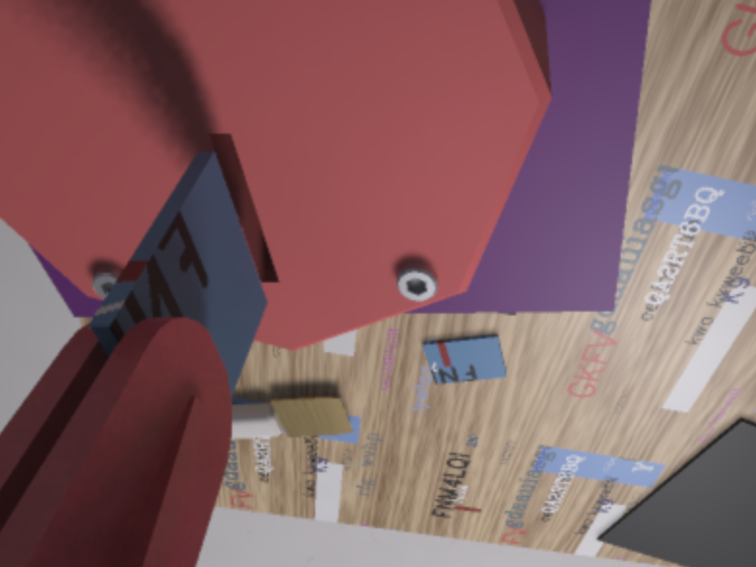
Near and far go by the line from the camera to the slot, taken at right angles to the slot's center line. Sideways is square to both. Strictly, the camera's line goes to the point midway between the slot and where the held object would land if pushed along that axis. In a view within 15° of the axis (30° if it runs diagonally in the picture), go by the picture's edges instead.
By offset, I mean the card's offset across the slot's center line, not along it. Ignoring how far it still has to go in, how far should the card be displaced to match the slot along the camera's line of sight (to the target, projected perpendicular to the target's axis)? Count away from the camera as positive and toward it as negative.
+2.5 mm

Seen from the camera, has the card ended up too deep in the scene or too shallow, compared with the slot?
Too shallow

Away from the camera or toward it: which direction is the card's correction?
Away from the camera.
